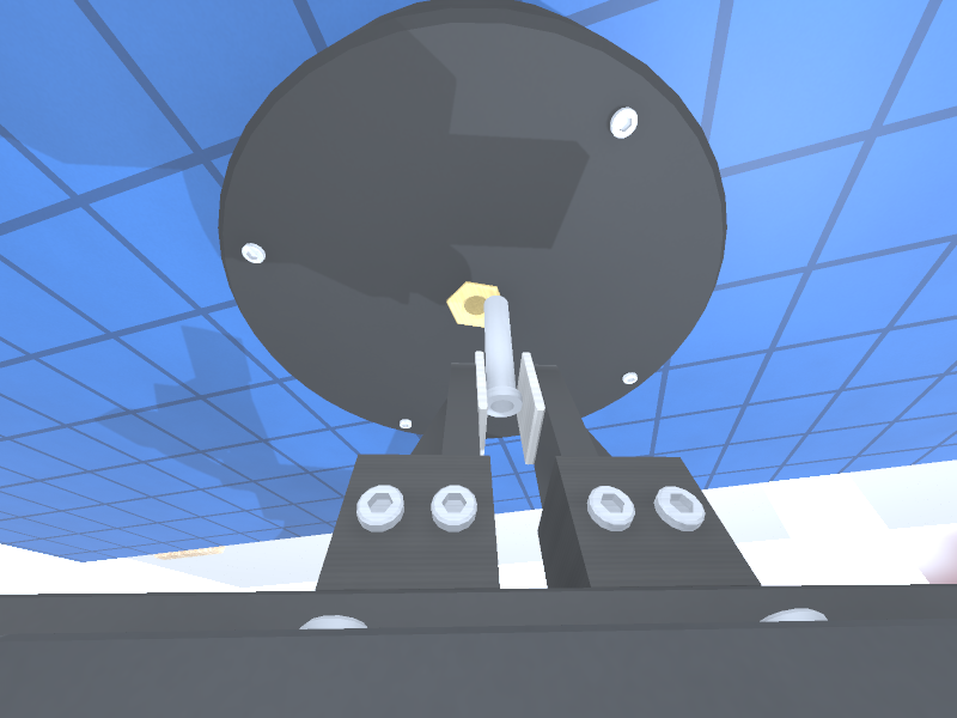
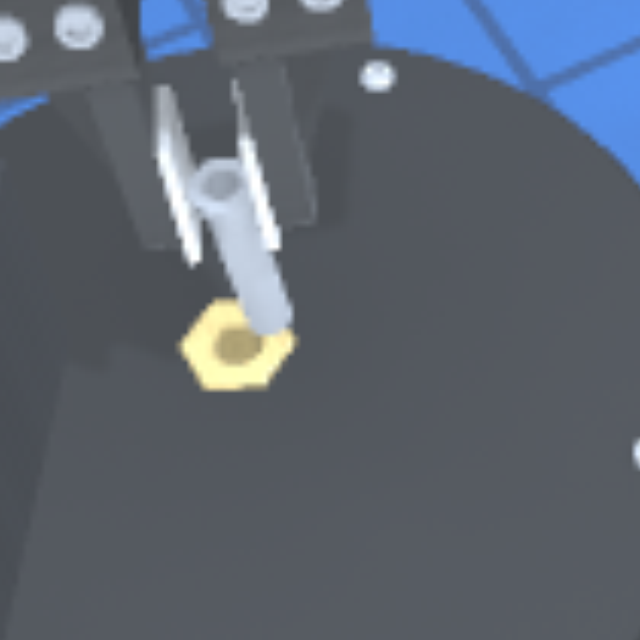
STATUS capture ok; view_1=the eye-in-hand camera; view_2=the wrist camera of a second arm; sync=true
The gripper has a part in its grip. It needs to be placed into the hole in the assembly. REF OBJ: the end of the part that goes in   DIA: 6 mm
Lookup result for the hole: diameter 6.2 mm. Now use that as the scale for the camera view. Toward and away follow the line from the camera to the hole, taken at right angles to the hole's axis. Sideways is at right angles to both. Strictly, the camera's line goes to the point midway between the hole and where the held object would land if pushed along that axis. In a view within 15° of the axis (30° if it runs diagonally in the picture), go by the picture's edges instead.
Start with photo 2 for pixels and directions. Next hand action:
Move the part 5 mm left and 1 mm towards the camera. Then guide it straight in.
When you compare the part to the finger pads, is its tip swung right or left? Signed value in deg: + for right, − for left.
0
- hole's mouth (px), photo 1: (476, 307)
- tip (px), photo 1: (495, 304)
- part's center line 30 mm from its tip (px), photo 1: (502, 406)
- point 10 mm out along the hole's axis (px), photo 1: (476, 334)
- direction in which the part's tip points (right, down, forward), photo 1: [-0.01, -0.76, 0.65]
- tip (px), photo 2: (269, 316)
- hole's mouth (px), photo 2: (236, 341)
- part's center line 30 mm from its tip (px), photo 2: (221, 185)
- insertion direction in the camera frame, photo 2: [0.03, 0.53, 0.85]
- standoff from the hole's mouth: 1 mm
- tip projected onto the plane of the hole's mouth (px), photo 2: (271, 321)
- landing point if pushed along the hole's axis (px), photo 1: (495, 301)
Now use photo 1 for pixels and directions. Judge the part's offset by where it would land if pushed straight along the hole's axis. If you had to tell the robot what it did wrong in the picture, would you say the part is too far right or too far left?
I'd say it's too far right.
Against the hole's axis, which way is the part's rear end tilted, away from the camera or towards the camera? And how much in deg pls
away, 2°
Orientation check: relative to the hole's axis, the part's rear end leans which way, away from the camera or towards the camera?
away
